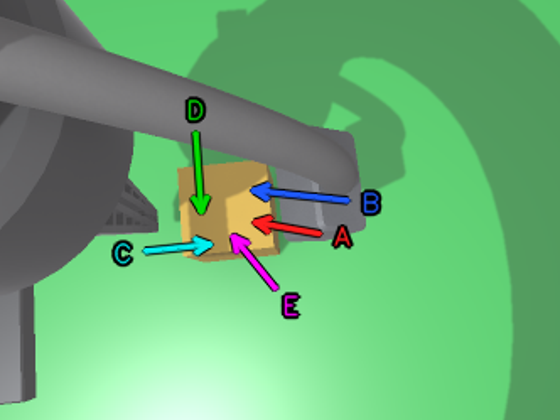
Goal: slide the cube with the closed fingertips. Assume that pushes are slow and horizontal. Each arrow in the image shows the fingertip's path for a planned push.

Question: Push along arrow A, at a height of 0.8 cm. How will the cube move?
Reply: It slides along with almost no turn.
